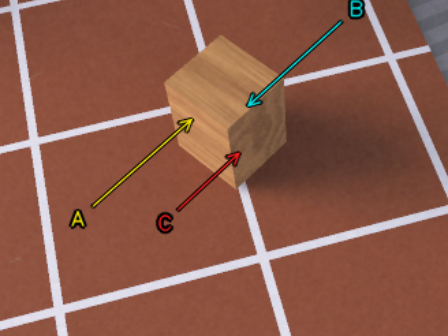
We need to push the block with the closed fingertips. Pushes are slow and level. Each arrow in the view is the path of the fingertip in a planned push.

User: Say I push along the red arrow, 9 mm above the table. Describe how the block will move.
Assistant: It slides, and turns counterclockwise by about 25° (seen from above).
